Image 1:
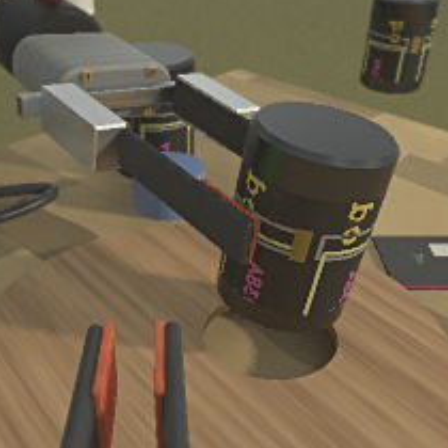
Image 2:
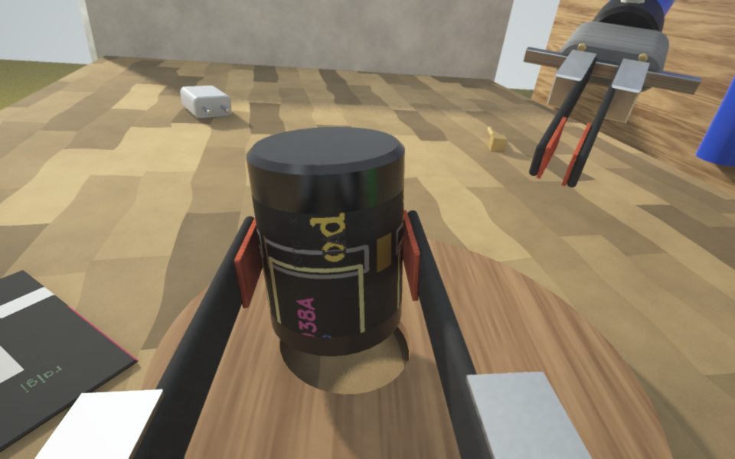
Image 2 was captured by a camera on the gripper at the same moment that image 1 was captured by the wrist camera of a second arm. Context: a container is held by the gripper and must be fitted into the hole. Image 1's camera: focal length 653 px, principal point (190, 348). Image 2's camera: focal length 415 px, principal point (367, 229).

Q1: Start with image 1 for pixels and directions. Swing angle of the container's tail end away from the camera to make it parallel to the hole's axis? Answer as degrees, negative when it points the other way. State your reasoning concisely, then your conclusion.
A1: If it were straight, the container would be seen about 55° from end-on
It's seen about 57° from end-on
Its tail end leans 57 - 55 = 2° further from the camera, so its bottom points nearer to the camera
Answer: -2
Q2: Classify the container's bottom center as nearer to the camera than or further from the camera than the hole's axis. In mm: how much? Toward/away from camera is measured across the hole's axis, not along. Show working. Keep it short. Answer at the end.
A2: Image 1: bottom at (278, 296), hole at (270, 334)
Image 2: bottom at (337, 314), hole at (345, 338)
Let g be the gap along the axis, d the offset away from image 1's camera, and s the offset to the right in image 1
s ≈ 1.3 mm
In image 1 it looks 14.6 mm out along the axis: 0.79 g + 0.62 d = 14.6
In image 2 it looks 8.6 mm out along the axis: 0.7 g - 0.53 d + 0.48 s = 8.6
Solving: g = 14.9 mm, d = 4.6 mm
Answer: Further, 4.6 mm
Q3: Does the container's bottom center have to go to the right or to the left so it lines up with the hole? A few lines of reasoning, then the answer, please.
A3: Bottom at (278, 296), hole at (270, 334)
Gap along the axis ≈ 14.9 mm
Pushed straight in, it lands at (274, 327)
Its miss has a component of 3.4 px to the right
Scale that way ≈ 2.58 px/mm
Offset = 3.4 / 2.58 = 1.3 mm
Answer: Left
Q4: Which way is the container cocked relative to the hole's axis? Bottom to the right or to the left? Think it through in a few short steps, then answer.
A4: Bottom at (278, 296)
50 mm back along its center line: (313, 173)
If it were straight, that would be at (293, 172)
The difference has a component of 20.6 px to the right
At about 3.06 px/mm, that's 20.6 / 3.06 = 6.7 mm
Its tail end leans asin(6.7 / 50) = 8° that way, so its bottom points to the left
Answer: Left
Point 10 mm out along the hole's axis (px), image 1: (272, 313)
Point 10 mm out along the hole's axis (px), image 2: (347, 320)
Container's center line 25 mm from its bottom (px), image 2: (333, 256)
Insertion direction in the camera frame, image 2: [-0.10, 0.86, 0.51]
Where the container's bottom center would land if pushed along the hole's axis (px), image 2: (335, 342)
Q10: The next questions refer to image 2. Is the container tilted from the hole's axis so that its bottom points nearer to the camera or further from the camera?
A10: Nearer
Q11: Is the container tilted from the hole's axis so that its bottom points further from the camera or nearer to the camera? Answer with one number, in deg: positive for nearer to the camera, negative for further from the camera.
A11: 4
